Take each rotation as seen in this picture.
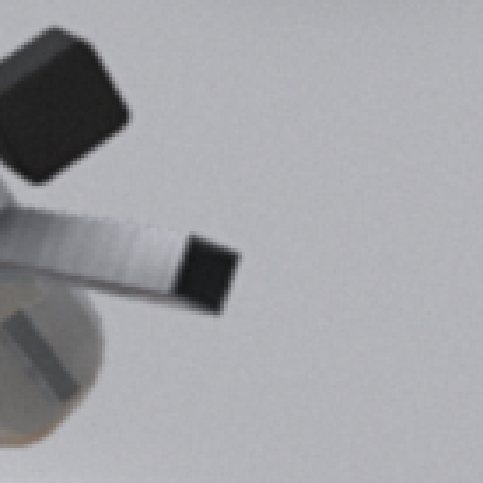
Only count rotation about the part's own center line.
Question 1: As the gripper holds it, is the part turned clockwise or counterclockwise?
counterclockwise
